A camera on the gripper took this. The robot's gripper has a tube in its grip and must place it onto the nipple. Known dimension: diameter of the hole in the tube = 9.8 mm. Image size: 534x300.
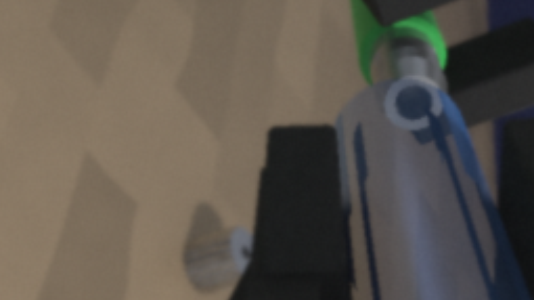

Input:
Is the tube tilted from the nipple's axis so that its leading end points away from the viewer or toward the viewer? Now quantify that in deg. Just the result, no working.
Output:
0°
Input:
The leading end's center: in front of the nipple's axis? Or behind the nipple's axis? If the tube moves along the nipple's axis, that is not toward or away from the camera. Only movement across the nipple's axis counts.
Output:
in front
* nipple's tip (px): (413, 102)
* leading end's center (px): (398, 141)
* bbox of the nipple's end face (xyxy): [384, 75, 442, 129]
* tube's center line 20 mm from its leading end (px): (418, 229)
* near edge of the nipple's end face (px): (407, 76)
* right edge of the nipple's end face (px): (442, 96)
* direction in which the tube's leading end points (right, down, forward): [-0.02, -0.46, 0.89]
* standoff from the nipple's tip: 17.7 mm
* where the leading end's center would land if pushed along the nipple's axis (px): (386, 82)
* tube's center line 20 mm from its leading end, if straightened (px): (416, 230)
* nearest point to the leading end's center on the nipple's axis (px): (429, 163)
